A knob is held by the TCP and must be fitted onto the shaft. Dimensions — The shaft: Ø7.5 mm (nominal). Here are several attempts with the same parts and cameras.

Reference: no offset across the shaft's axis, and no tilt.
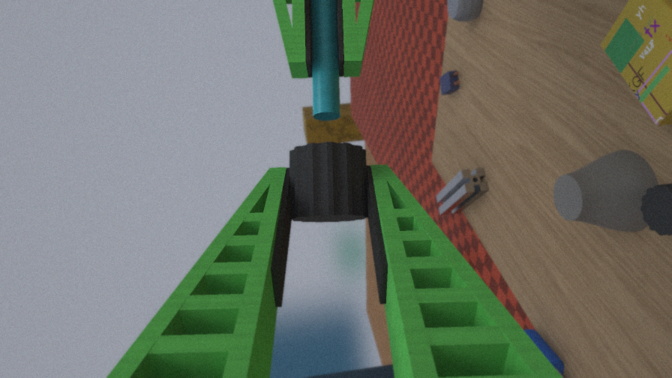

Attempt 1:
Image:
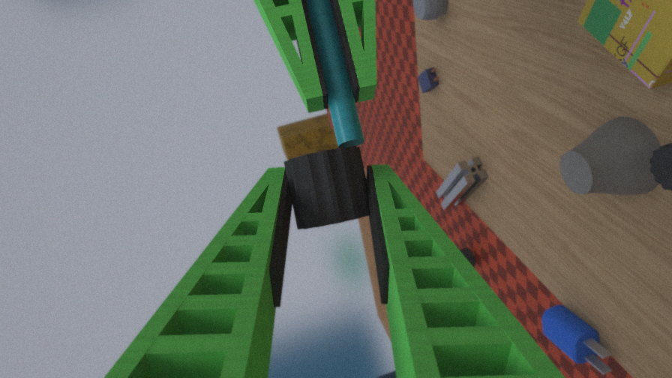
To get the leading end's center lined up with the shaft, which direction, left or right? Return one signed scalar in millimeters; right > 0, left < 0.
8.5
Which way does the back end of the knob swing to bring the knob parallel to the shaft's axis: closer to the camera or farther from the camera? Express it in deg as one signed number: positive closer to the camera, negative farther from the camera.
10
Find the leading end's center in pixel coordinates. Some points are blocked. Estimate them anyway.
(321, 154)
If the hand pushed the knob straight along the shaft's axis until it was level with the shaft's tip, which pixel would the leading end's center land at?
(320, 146)

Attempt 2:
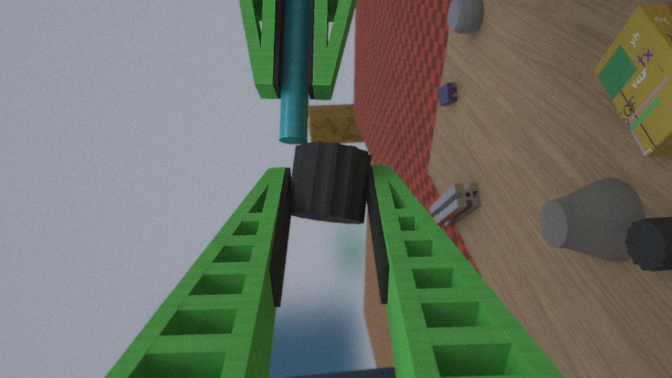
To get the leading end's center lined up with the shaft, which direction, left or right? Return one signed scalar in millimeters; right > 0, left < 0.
-10.9
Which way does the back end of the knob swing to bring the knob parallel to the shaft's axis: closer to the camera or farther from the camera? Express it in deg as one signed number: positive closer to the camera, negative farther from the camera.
1
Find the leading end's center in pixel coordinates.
(333, 152)
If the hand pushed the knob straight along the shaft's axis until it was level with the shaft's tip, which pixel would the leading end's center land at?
(333, 144)
